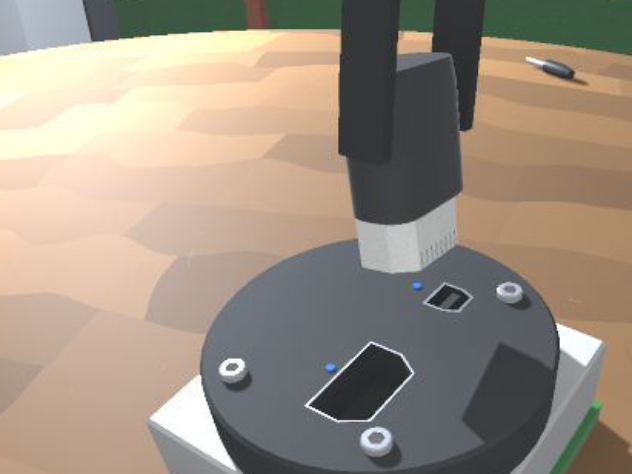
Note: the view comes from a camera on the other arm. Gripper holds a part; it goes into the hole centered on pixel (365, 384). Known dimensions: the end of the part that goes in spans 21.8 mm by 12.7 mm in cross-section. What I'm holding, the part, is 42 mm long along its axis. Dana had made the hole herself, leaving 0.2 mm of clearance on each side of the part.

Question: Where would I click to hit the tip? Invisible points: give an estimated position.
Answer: (415, 252)
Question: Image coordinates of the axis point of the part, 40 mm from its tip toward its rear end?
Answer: (397, 72)
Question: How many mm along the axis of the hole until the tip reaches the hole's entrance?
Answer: 16 mm
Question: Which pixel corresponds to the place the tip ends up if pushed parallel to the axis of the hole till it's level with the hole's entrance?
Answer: (417, 309)
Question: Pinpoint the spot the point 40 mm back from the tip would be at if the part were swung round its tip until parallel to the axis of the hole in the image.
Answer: (409, 79)
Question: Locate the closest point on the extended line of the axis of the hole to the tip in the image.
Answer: (358, 325)
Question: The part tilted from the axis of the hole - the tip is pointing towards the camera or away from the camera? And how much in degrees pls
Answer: towards, 9°
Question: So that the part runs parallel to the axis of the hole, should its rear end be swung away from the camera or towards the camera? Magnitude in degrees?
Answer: towards, 9°
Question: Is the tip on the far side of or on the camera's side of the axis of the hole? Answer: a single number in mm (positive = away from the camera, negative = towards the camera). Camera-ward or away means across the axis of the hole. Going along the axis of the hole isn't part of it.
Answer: 24
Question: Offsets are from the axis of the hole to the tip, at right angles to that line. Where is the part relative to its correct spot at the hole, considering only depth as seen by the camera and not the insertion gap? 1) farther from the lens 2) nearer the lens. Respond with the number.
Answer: 1
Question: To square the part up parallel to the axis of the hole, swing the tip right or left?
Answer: left
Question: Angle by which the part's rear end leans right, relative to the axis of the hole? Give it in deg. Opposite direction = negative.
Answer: -3
